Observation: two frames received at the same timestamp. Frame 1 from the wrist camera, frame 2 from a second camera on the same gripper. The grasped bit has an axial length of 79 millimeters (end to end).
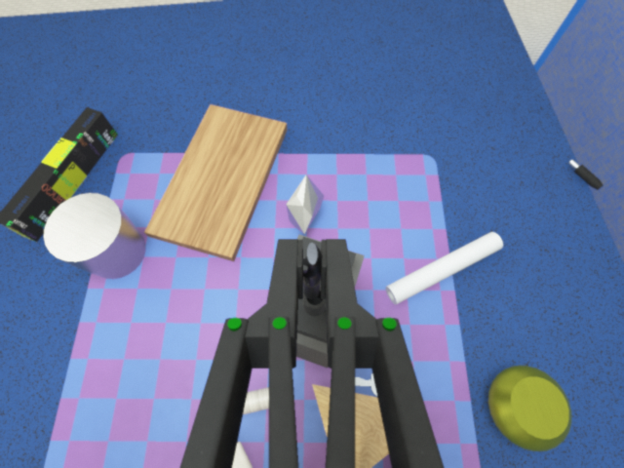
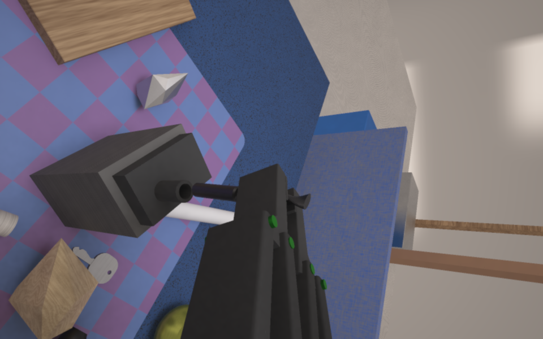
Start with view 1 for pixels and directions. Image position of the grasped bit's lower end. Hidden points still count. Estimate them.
(311, 291)

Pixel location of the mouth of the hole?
(314, 296)

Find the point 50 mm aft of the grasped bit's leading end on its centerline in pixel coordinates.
(311, 271)

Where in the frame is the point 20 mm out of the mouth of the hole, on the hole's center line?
(315, 288)

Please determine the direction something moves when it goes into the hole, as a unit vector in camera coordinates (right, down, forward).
[0.00, 0.40, 0.92]

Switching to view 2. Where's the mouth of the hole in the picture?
(185, 191)

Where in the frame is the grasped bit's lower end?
(196, 189)

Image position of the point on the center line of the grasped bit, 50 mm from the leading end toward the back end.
(259, 196)

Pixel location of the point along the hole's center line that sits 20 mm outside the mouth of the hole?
(207, 191)

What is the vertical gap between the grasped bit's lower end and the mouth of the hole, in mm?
12.2 mm

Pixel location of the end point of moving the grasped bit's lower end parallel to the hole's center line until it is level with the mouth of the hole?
(183, 189)

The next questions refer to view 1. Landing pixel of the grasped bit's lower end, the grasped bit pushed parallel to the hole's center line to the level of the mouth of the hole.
(311, 296)

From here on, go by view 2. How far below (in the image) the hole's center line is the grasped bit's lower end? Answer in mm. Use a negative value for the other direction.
-1.1

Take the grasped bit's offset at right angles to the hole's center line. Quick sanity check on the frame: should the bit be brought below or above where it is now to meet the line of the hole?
Below

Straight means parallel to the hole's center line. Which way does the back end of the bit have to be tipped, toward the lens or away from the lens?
Away from the lens

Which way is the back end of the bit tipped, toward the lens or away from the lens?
Toward the lens

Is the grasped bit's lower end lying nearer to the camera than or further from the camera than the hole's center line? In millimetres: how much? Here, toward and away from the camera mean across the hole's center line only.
nearer, 1.6 mm

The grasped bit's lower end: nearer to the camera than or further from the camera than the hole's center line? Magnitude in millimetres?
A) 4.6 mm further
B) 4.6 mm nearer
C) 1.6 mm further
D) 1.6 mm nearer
D

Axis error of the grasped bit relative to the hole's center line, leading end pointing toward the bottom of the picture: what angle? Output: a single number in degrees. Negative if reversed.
-4

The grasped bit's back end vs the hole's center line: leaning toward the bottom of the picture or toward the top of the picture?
down
